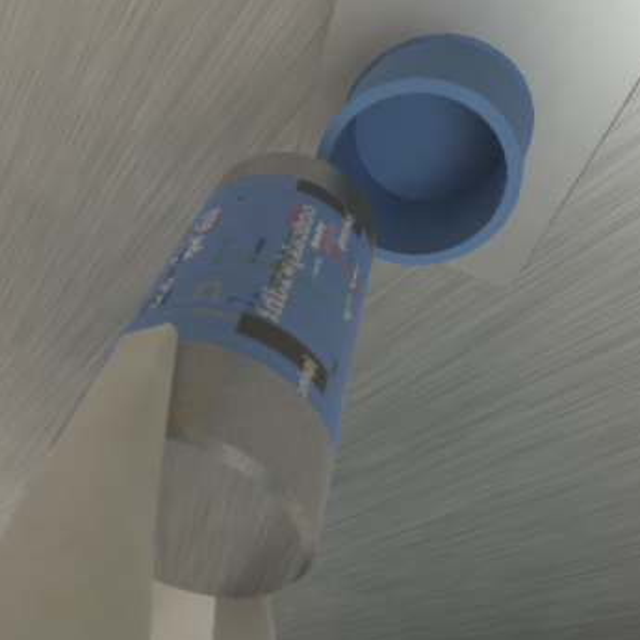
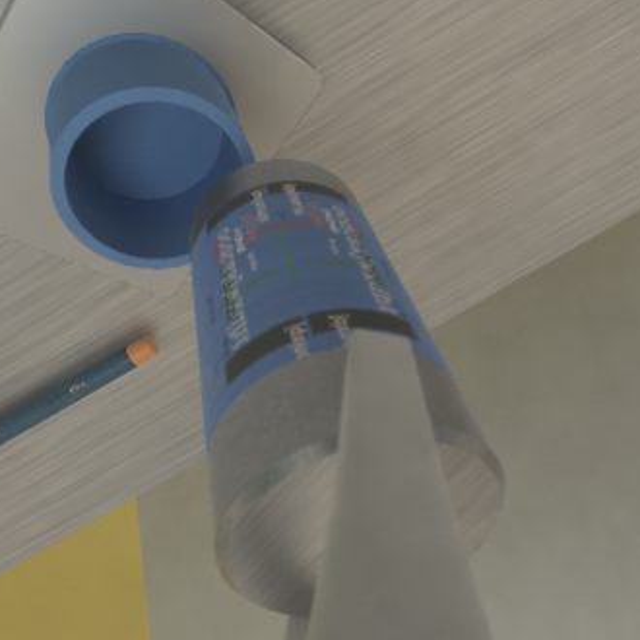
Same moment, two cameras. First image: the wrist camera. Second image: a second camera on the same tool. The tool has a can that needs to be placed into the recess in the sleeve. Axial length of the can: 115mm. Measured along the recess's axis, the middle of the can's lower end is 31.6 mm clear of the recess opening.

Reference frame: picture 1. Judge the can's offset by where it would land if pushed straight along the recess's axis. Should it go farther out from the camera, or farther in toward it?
Farther in toward the camera, 19 mm.
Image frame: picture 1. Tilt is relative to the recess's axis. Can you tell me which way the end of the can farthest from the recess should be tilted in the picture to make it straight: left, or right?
Left
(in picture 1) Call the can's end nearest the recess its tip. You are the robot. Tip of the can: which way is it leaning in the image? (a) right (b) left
b
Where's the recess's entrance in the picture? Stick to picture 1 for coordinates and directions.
x=411, y=180
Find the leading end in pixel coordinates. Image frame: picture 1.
x=288, y=230
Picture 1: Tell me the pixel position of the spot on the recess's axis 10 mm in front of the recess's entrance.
x=406, y=192
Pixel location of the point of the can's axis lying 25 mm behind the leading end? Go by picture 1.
x=272, y=271
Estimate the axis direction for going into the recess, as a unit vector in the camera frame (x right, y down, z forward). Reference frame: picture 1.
[0.41, -0.58, 0.71]
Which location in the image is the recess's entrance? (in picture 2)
x=159, y=186
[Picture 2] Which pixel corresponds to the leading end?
x=278, y=239
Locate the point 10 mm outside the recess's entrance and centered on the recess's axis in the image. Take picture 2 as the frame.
x=162, y=201
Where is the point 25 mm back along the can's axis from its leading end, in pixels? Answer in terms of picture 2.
x=291, y=281
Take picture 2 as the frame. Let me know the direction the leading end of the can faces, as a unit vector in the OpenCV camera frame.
[-0.23, -0.60, 0.77]
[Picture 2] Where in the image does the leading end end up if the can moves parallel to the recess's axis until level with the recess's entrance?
x=257, y=192
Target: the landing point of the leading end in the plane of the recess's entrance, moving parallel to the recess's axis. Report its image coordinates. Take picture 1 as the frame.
x=315, y=189
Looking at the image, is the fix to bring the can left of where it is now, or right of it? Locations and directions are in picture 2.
The fix is to bring it left.
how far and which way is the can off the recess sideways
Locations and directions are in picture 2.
32 mm right
